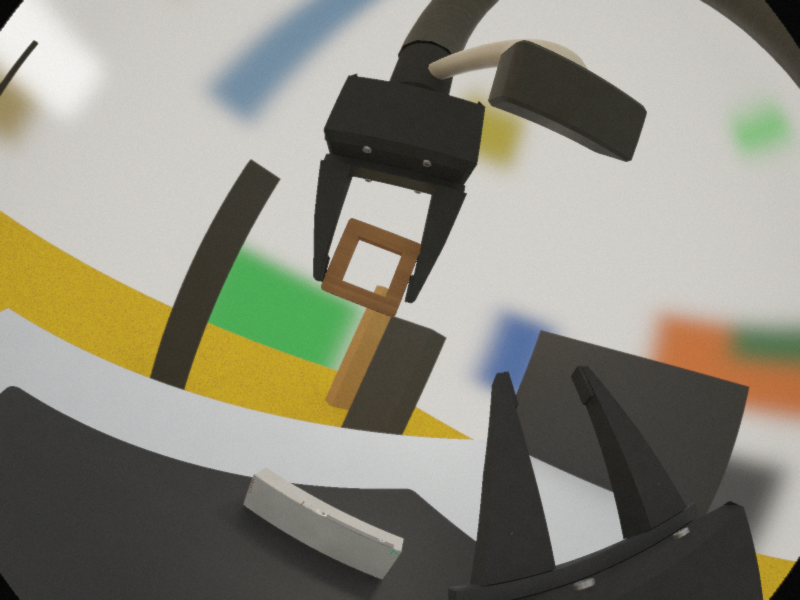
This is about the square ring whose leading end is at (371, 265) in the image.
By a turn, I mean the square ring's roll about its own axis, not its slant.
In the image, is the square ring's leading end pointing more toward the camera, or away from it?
Toward
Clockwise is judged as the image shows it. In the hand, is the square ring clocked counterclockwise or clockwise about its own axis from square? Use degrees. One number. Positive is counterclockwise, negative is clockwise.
-8
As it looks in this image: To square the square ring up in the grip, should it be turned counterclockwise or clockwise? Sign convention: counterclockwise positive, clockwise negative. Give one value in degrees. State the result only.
8
